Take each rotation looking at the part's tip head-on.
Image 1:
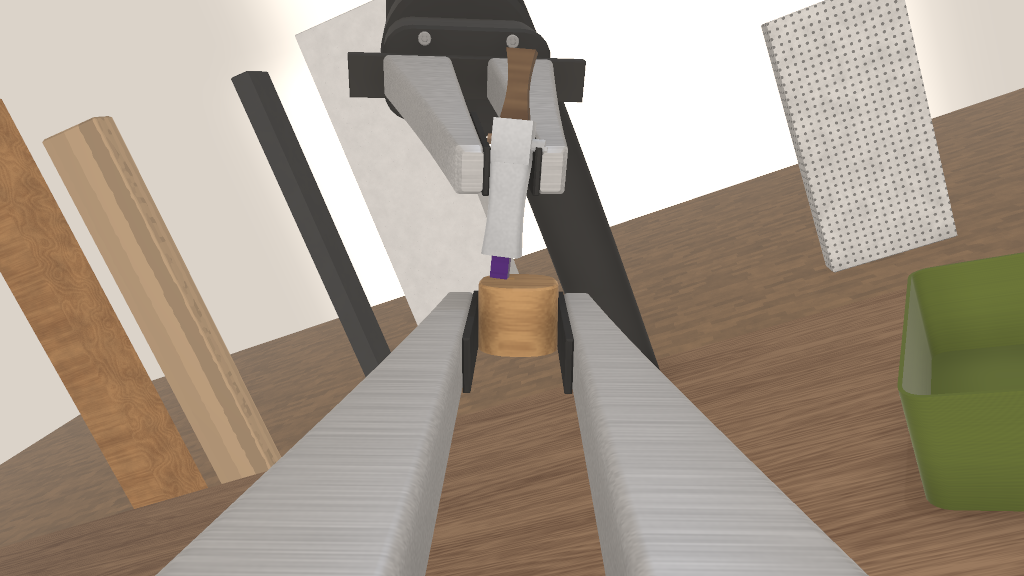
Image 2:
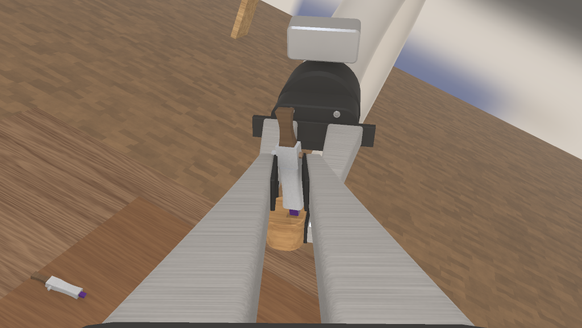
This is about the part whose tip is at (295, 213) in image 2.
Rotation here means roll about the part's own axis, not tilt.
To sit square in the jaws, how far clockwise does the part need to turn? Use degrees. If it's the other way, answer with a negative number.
18
